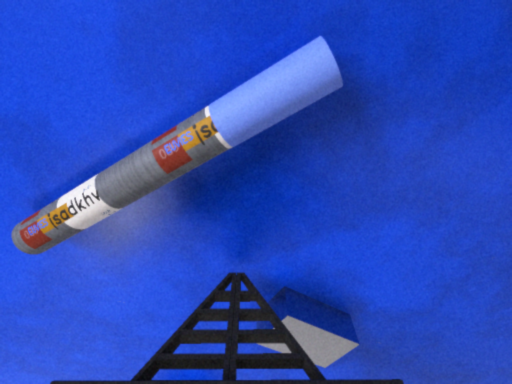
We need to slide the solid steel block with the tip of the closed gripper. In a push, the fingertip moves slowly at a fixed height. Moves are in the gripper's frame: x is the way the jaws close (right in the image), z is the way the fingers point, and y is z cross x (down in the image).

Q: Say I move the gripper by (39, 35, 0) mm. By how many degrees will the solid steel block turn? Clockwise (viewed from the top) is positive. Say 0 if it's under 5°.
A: 34
